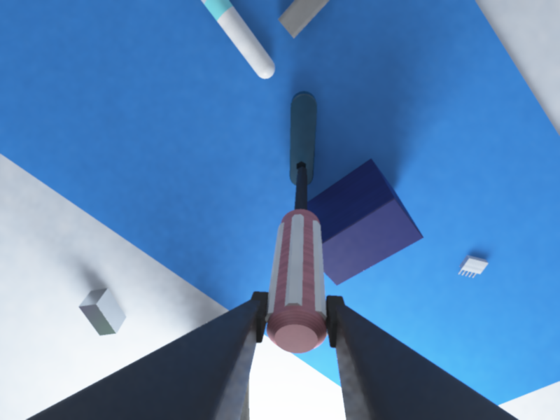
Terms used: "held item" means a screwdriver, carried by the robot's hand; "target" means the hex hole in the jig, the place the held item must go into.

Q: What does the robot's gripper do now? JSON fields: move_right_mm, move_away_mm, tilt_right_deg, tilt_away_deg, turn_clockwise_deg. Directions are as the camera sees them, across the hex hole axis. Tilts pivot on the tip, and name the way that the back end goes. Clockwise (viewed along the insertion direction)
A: {"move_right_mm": -0.6, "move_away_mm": 0.7, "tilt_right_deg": 2, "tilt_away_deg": 0, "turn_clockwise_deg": 0}
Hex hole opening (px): [301, 166]
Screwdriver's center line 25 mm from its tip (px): [301, 185]
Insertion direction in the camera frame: [0.04, -0.49, 0.87]
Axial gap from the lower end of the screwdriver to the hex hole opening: 10.8 mm
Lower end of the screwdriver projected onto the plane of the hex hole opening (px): [302, 165]
